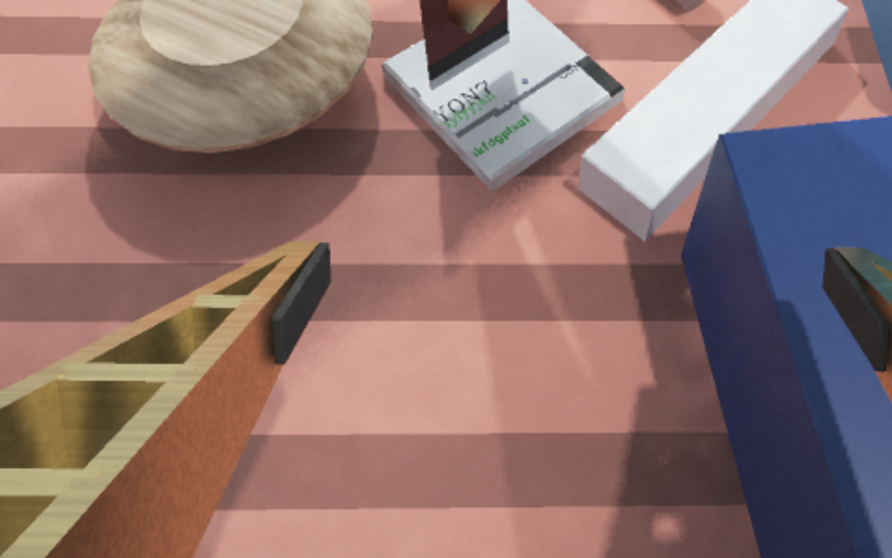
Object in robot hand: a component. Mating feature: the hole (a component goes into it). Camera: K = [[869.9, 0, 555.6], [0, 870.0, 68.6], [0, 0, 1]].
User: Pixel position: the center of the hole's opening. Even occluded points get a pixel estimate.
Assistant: [533, 89]
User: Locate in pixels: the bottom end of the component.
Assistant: [470, 65]
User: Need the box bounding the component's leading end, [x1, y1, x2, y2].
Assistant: [430, 41, 508, 90]
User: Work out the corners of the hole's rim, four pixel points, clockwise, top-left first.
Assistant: [492, 113], [568, 63], [572, 67], [496, 116]
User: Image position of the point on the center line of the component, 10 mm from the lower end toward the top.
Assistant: [468, 40]
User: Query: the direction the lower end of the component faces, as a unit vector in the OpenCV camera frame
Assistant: [-0.02, 0.68, 0.74]
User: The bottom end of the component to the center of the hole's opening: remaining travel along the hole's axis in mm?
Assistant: 6.6 mm
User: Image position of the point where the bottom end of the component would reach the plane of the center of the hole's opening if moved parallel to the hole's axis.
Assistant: [471, 79]
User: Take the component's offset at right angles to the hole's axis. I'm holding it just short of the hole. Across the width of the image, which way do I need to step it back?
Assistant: To the right.
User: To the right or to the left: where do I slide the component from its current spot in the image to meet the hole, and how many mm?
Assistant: To the right, 18.2 mm
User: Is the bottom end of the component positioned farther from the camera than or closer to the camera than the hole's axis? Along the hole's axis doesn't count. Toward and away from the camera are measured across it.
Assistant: Farther
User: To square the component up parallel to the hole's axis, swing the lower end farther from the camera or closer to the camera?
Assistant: Farther
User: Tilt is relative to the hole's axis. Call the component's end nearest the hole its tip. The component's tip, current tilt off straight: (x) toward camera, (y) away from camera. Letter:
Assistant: x
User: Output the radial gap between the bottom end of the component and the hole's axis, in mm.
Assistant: 18.7 mm
